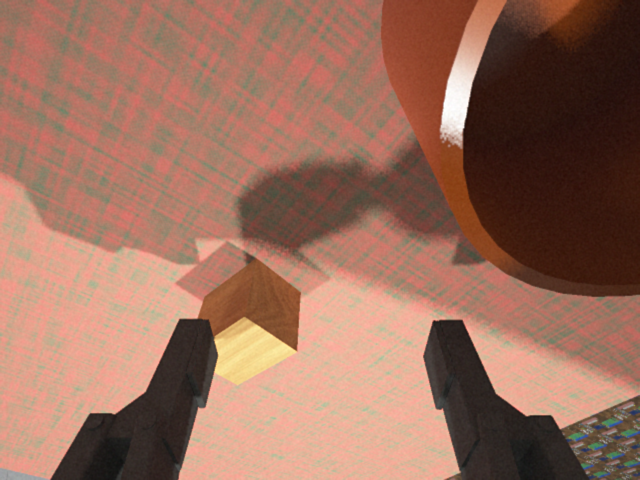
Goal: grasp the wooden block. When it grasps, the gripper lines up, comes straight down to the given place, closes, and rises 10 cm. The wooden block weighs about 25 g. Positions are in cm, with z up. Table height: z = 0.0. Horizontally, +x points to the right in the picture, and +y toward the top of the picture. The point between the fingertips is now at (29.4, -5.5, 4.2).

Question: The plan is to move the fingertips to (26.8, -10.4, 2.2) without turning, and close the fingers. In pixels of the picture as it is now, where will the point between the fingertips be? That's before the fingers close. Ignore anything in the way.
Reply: (269, 366)

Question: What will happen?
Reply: It slips out as the fingers close.

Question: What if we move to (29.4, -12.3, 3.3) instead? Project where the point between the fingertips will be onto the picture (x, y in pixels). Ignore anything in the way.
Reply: (320, 407)

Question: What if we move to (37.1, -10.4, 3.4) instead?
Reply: (481, 389)
